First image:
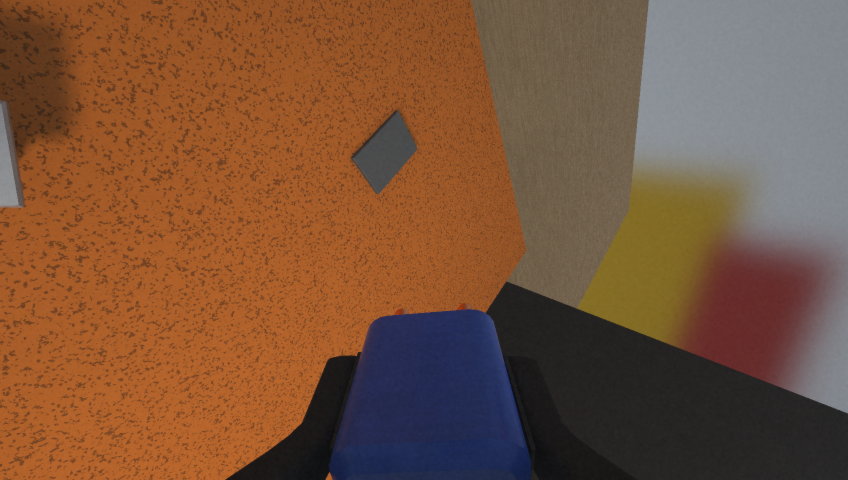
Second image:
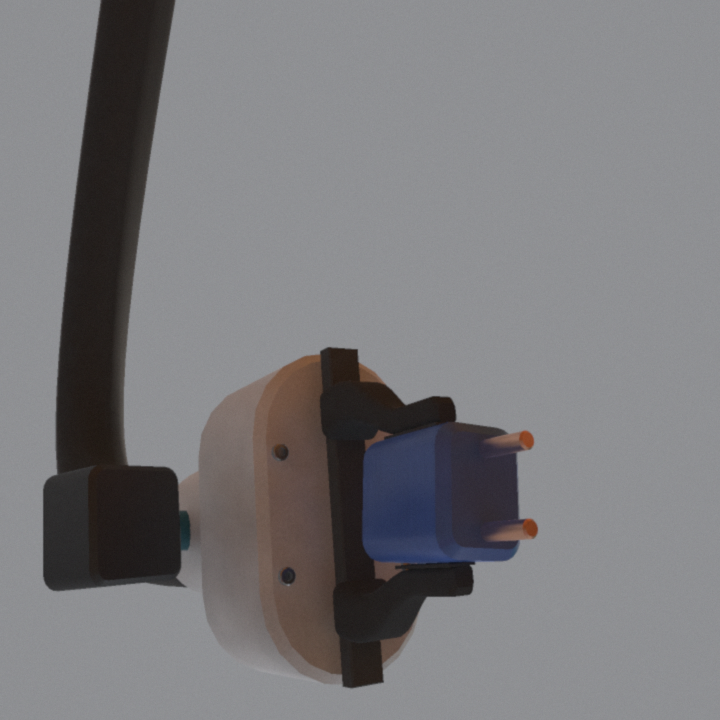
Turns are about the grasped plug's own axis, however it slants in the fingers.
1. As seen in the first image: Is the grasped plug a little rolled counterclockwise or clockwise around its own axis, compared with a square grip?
counterclockwise
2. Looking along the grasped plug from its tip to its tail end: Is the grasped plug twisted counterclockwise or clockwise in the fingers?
clockwise
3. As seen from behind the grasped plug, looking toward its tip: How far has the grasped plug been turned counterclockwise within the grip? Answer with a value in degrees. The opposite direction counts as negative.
6
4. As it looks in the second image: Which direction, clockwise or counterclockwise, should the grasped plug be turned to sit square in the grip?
counterclockwise
